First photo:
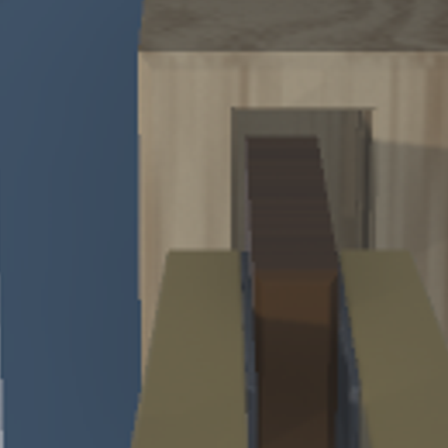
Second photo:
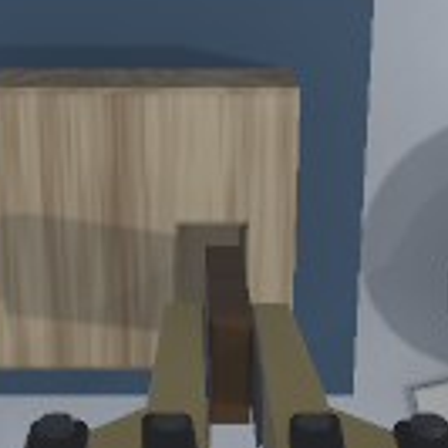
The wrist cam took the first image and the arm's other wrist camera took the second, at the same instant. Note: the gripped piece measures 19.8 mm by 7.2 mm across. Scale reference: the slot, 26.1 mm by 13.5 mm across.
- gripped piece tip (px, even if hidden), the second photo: (222,291)
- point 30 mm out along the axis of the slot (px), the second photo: (214,347)
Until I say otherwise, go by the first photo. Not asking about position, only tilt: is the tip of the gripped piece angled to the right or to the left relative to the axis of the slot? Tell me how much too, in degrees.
0.0°
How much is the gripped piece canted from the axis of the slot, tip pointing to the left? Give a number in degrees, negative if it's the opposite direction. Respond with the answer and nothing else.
0.0
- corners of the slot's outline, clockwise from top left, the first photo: (237,112), (372,112), (366,351), (236,351)
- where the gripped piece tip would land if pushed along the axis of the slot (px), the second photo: (222,290)
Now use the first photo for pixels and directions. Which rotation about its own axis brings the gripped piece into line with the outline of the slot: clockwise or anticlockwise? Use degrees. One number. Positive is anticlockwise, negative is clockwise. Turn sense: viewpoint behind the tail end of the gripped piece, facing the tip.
0.0
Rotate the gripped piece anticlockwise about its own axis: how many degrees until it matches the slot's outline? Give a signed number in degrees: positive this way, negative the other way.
0.0
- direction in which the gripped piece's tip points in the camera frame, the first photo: [0.00, -0.30, 0.96]
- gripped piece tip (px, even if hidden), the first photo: (280,226)
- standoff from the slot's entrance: 0 mm
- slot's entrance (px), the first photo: (303,233)
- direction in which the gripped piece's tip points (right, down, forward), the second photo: [0.00, -0.30, 0.95]
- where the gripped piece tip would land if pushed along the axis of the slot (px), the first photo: (280,225)
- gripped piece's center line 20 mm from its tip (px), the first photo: (287,302)
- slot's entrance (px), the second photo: (210,286)
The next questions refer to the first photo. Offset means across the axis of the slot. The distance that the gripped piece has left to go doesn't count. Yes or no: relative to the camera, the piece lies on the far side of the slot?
No
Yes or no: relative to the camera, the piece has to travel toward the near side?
No
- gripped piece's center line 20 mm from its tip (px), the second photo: (226,330)
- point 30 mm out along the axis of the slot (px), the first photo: (318,356)
